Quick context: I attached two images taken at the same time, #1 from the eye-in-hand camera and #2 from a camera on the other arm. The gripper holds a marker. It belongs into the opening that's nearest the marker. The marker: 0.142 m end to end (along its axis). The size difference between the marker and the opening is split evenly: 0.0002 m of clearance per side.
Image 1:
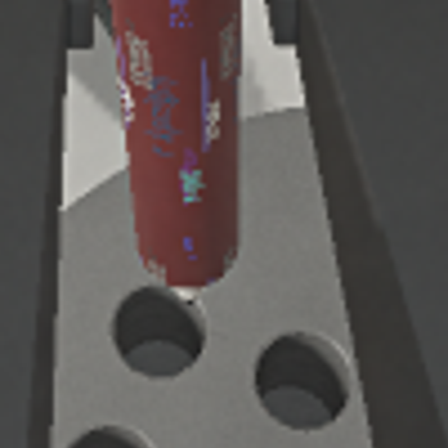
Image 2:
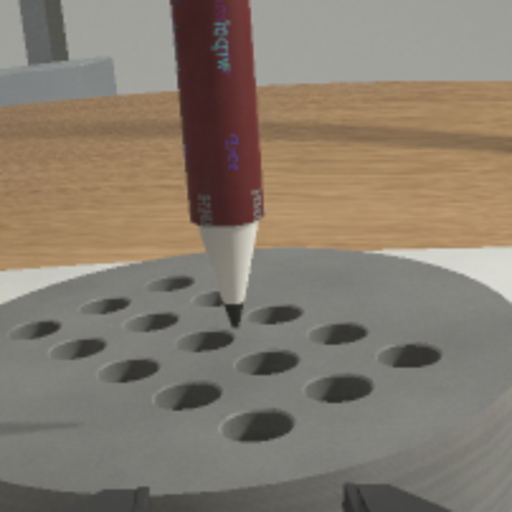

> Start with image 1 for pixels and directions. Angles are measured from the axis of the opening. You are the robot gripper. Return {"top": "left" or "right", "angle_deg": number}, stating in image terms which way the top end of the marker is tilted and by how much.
{"top": "left", "angle_deg": 2}
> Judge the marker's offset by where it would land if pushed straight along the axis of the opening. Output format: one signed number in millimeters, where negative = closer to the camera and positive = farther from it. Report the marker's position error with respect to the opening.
-2.0
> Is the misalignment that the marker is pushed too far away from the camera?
No
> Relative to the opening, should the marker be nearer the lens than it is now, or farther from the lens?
Farther
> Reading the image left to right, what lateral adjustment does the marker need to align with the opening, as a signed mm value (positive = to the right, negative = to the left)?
-4.1 mm
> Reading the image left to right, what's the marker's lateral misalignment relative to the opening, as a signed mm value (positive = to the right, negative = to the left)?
+4.1 mm
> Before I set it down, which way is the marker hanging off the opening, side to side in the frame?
Right
